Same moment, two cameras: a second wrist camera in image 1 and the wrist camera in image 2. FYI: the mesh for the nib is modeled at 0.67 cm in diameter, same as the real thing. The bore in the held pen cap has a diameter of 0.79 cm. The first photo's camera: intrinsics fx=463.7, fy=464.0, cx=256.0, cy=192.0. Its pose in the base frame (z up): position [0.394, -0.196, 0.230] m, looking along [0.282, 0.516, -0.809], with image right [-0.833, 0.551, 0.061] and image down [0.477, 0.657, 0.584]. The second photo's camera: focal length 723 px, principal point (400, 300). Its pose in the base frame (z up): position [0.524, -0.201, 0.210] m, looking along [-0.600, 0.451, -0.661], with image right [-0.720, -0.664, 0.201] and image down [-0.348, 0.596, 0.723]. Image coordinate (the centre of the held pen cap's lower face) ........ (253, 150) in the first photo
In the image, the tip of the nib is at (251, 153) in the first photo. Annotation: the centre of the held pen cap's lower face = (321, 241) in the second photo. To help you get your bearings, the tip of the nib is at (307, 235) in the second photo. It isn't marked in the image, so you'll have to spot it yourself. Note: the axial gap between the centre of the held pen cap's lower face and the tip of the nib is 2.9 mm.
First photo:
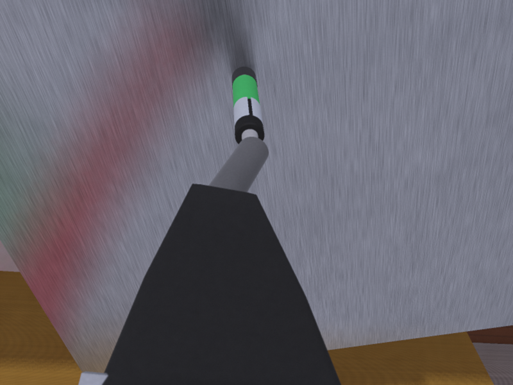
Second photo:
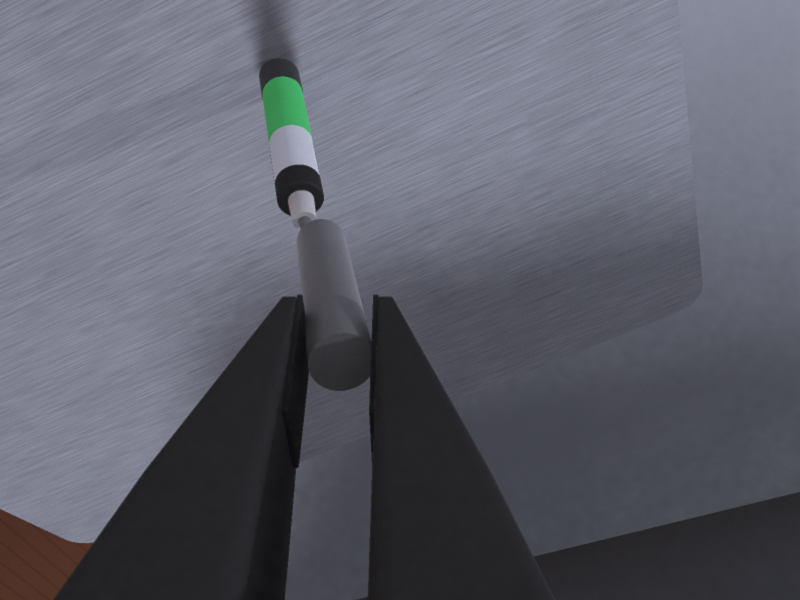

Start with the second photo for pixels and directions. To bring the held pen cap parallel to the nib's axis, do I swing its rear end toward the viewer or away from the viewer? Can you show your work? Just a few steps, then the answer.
Leading end at (321, 241)
50 mm back along its center line: (338, 343)
If it were straight, that would be at (353, 410)
The difference has a component of 54.6 px toward the viewer
At about 3.12 px/mm, that's 54.6 / 3.12 = 17.5 mm
Its rear end leans asin(17.5 / 50) = 20° that way, so its leading end points away from the viewer
Final answer: away
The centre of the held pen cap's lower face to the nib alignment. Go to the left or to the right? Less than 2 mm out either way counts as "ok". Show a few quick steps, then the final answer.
Leading end at (321, 241), nib at (307, 235)
Gap along the axis ≈ 2.9 mm
Pushed straight on, it lands at (319, 233)
Its miss has a component of 12.6 px to the right
Scale that way ≈ 4.08 px/mm
Offset = 12.6 / 4.08 = 3.1 mm
Final answer: left
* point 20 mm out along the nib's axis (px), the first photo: (254, 183)
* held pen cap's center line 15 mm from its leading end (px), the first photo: (241, 169)
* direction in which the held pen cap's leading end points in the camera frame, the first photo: [0.29, -0.51, 0.81]
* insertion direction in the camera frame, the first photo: [-0.06, -0.58, 0.81]
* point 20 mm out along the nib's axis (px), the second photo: (317, 293)
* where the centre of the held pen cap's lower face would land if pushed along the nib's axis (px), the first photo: (253, 146)
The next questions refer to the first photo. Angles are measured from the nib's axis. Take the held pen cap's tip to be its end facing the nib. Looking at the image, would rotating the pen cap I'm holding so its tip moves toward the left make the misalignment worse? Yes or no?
No
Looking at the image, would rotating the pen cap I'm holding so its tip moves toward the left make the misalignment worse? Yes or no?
No
